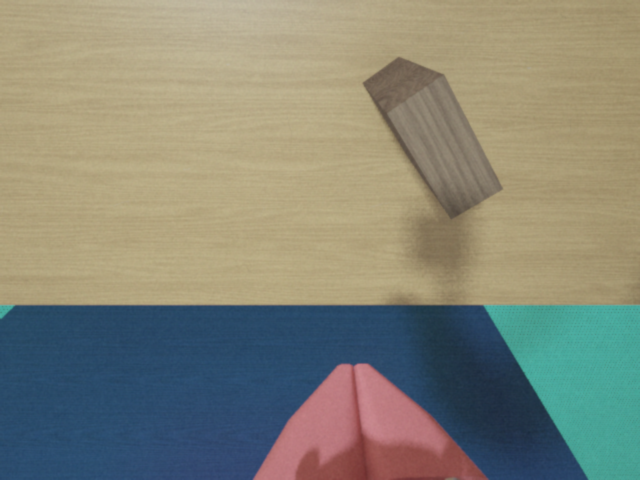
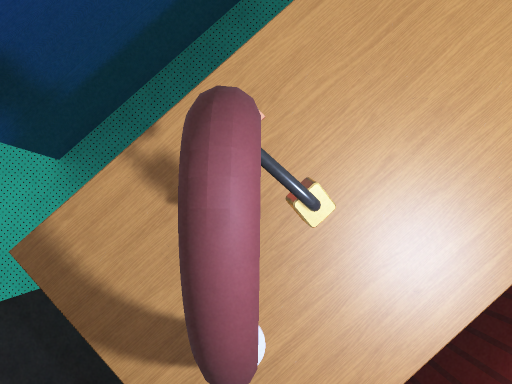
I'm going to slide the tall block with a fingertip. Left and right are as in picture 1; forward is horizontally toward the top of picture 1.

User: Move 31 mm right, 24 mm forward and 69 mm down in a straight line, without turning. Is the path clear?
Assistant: Yes
